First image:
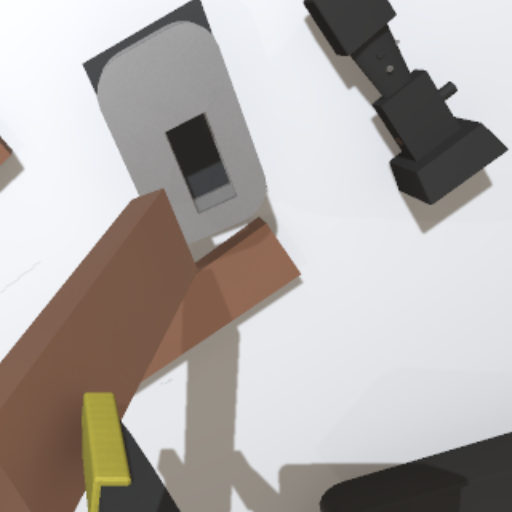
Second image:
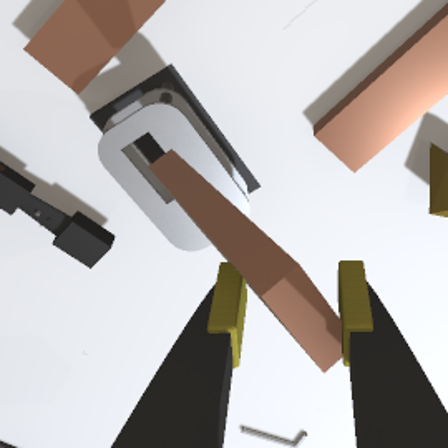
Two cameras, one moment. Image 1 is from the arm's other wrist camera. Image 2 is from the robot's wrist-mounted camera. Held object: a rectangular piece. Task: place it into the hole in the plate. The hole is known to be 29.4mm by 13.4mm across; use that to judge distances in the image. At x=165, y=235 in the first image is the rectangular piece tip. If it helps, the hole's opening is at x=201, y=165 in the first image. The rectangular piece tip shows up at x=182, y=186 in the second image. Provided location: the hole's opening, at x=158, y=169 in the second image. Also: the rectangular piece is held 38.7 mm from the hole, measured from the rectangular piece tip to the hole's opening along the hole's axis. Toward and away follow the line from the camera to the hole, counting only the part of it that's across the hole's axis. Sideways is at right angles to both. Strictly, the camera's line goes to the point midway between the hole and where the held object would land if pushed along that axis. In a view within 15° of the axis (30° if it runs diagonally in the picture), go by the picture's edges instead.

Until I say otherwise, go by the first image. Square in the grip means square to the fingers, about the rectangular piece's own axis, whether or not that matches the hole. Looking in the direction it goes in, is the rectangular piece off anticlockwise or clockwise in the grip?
anticlockwise

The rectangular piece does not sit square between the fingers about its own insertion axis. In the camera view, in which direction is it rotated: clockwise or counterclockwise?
Counterclockwise

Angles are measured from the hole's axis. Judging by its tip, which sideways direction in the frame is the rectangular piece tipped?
Right

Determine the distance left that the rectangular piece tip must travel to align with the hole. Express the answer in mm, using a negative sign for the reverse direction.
-16

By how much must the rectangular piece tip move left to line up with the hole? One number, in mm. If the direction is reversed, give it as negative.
-16

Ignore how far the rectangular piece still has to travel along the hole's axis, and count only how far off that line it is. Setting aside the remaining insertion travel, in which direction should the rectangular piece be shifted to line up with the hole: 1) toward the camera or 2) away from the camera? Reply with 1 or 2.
1

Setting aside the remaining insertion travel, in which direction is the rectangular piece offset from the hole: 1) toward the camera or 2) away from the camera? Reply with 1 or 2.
2
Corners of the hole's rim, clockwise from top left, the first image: x=164, y=132, x=205, y=111, x=237, y=196, x=198, y=214
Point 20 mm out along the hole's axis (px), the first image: x=208, y=181
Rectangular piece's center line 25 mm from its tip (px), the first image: x=137, y=278
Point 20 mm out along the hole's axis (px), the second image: x=154, y=192
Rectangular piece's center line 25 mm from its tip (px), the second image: x=204, y=208
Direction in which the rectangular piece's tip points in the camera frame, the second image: [-0.42, -0.34, 0.84]
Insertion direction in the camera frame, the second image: [-0.12, -0.51, 0.85]
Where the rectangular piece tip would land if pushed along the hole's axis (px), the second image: x=185, y=141
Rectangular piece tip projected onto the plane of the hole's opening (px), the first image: x=159, y=196

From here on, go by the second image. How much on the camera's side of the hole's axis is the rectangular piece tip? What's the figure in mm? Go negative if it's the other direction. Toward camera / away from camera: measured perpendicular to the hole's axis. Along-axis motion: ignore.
13

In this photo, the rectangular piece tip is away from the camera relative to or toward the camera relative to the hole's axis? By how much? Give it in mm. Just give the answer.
Toward, 13 mm
